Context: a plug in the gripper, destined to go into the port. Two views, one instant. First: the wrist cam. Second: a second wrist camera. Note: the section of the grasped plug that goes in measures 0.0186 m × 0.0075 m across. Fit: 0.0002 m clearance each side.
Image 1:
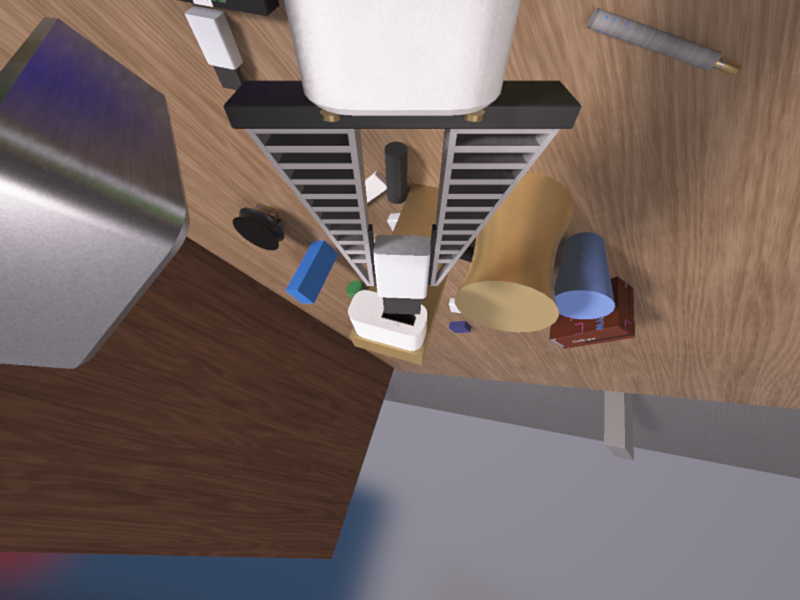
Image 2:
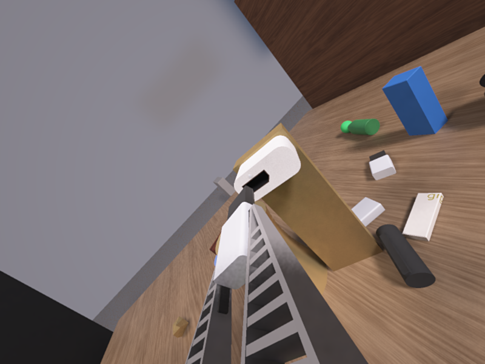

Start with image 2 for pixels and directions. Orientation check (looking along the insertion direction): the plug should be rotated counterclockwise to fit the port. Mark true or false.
False
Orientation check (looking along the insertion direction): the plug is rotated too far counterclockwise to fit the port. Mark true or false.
True
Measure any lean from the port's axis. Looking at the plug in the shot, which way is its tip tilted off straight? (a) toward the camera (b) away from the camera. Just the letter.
a
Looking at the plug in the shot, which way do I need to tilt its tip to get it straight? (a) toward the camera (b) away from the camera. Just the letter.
b
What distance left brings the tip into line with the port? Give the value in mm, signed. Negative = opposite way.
-7
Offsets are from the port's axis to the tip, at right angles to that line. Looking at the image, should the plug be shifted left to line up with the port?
No
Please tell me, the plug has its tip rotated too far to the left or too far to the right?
Too far to the left.
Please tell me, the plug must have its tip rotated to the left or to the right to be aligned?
To the right.
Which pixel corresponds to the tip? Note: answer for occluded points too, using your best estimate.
[242, 198]
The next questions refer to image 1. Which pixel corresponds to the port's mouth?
[399, 315]
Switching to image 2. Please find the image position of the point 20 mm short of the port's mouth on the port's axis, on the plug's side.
[254, 199]
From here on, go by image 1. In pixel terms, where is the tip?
[402, 308]
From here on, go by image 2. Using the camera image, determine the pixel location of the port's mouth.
[256, 182]
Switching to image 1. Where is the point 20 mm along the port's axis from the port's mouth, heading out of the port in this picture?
[397, 298]
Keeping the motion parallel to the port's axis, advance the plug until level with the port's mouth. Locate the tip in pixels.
[404, 324]
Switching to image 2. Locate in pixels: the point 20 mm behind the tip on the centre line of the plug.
[241, 225]
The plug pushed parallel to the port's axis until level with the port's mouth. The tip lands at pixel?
[246, 181]
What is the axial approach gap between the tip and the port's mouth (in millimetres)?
21 mm
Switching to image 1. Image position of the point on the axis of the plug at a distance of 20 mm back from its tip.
[402, 283]
